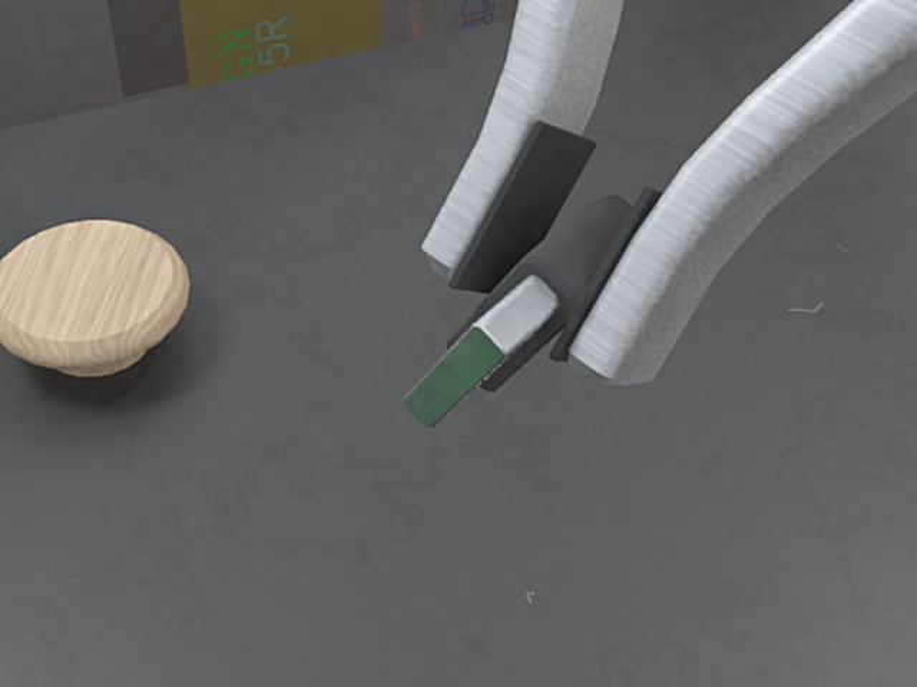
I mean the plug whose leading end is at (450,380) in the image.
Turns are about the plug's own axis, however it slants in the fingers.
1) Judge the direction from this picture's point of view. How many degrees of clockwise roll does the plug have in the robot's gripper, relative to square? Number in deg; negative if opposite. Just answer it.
27
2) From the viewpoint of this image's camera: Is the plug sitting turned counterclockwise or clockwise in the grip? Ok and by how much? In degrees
27° clockwise
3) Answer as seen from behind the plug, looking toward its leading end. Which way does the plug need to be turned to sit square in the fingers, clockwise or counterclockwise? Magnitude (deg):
27° clockwise
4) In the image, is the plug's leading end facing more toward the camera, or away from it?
toward
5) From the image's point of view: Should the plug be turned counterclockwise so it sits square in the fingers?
yes
